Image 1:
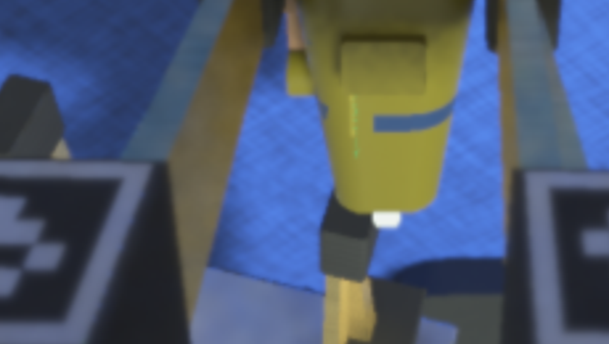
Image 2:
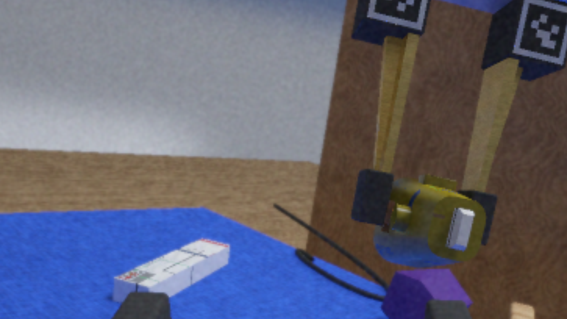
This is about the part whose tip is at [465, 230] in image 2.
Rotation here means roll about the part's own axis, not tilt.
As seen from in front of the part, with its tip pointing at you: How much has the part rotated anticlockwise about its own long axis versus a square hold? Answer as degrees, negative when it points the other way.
-1.8
